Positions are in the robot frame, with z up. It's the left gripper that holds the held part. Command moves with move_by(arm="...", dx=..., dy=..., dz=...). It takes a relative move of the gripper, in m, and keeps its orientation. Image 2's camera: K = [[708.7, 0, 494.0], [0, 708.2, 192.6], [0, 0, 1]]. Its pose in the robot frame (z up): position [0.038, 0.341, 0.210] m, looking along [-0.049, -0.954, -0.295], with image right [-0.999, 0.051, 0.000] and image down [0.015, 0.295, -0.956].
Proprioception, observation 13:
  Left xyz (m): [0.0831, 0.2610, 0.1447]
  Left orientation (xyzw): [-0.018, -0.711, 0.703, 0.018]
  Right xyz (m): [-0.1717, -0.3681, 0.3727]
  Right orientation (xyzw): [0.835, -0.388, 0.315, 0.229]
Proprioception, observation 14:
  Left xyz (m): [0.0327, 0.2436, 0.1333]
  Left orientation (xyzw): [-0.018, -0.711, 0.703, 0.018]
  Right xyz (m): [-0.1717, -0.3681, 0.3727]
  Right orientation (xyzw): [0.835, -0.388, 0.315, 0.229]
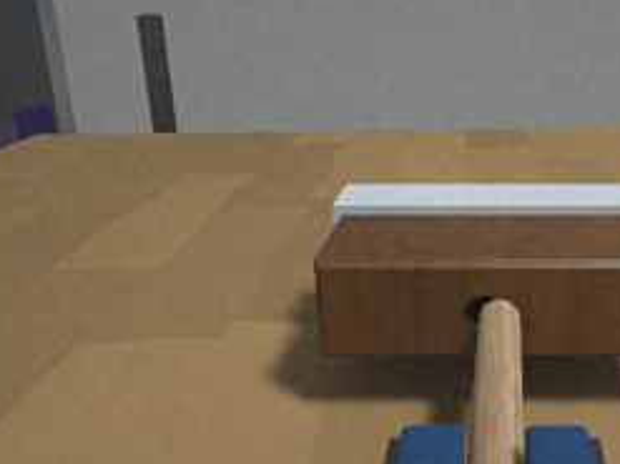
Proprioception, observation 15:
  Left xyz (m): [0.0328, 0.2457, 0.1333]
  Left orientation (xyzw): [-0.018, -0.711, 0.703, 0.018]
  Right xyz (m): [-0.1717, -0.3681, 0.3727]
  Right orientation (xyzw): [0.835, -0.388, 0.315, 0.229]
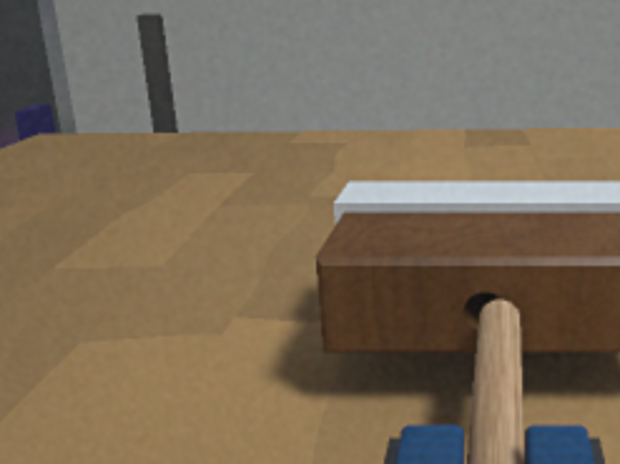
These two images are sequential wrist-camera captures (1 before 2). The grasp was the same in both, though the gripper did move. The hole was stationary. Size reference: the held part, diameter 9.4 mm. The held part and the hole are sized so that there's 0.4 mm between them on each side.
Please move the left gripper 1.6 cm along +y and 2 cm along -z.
move_by(arm="left", dx=0.0000, dy=0.0160, dz=-0.0200)
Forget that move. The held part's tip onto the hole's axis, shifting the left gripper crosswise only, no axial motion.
move_by(arm="left", dx=0.0034, dy=-0.0002, dz=0.0001)
